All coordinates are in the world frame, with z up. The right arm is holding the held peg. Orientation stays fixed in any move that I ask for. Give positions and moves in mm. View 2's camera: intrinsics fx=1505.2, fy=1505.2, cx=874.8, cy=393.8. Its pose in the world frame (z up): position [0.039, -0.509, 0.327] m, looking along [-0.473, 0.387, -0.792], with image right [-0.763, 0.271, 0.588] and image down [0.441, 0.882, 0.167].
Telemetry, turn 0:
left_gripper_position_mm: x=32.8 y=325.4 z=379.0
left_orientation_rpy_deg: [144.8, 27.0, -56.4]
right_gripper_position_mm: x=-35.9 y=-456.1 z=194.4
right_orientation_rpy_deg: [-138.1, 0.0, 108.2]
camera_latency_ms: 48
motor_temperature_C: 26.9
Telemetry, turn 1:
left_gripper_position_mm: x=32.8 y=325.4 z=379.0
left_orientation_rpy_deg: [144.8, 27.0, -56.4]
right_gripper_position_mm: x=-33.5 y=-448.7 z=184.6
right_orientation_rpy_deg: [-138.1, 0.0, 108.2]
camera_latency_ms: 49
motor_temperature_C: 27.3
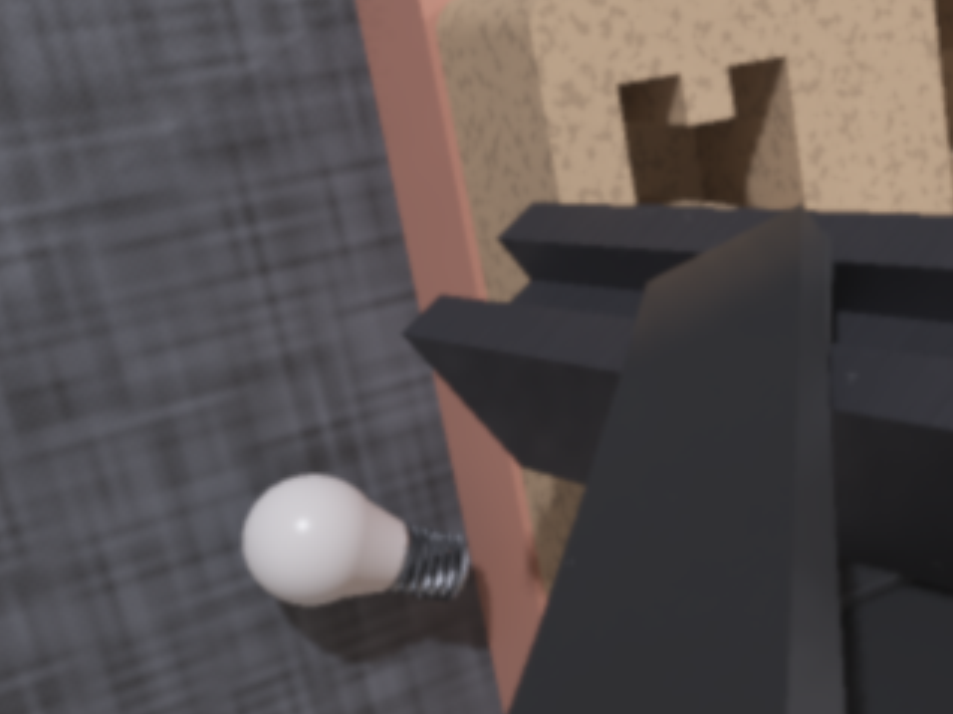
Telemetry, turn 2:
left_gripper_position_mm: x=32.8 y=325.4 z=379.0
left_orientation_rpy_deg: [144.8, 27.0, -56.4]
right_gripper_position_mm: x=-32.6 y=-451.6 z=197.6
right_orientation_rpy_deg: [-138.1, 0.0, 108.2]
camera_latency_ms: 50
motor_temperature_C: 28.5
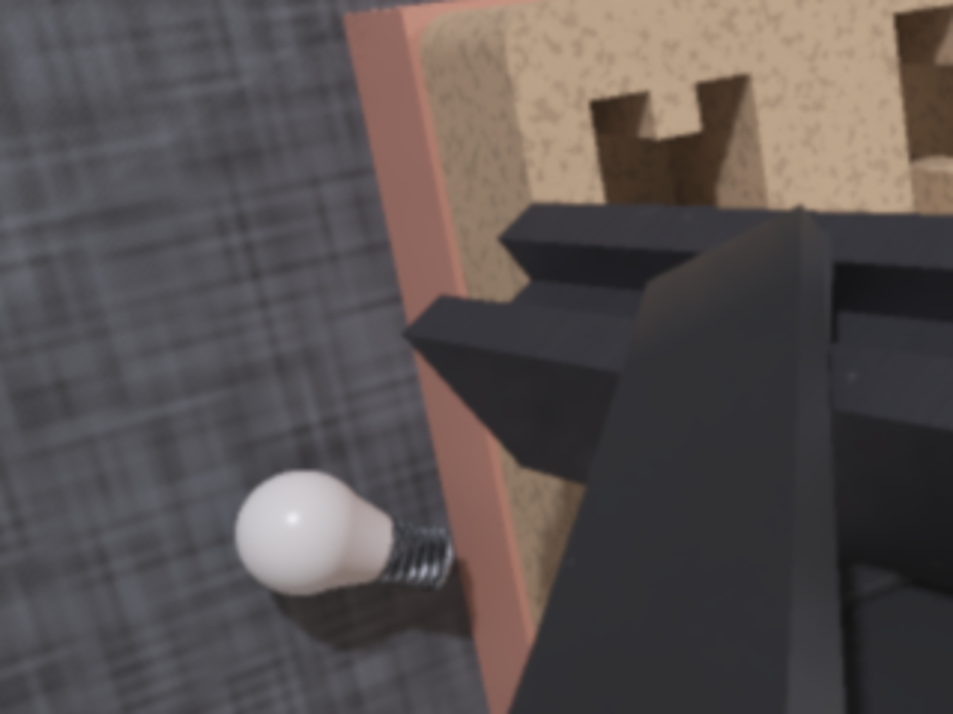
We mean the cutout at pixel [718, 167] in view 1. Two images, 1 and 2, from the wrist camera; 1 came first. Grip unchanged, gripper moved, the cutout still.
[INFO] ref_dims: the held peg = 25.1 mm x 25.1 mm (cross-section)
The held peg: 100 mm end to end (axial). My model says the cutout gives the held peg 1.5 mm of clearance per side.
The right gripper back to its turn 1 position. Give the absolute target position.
x=-33.5 y=-448.7 z=184.6
